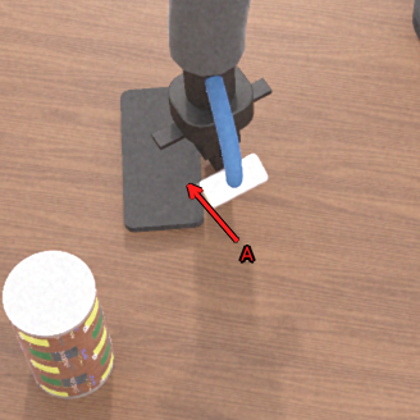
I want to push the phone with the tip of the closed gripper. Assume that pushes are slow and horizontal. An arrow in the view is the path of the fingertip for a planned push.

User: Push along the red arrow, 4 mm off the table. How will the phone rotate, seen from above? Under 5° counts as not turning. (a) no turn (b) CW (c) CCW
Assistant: b
